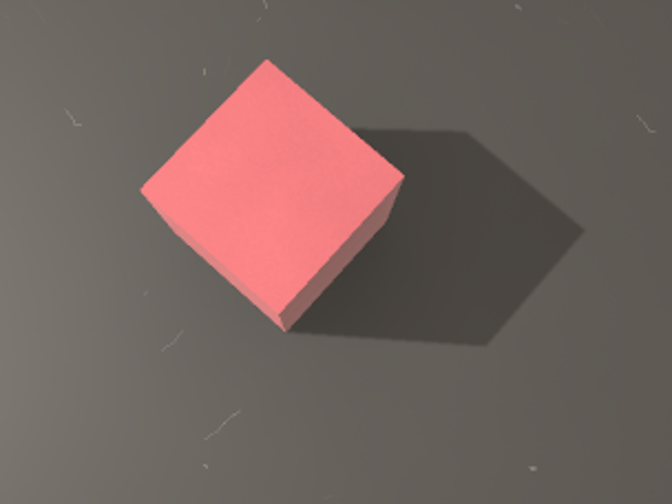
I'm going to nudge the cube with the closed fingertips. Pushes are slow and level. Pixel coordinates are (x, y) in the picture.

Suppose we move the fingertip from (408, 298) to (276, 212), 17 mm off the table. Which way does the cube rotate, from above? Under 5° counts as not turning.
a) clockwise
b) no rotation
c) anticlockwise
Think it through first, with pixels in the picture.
In the picture, it goes mostly left.
The center of mass is at (276, 207).
The push's line passes through the center of mass.
Pushing left, through the center of mass, slides it with almost no turn.
Answer: b
